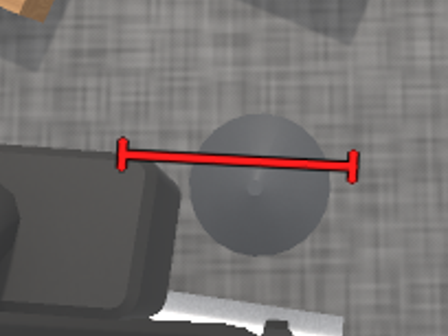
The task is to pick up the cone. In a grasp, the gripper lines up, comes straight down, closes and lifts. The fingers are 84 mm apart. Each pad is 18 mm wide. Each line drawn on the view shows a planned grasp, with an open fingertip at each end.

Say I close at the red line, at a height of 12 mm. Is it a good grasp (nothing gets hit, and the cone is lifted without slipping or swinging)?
No
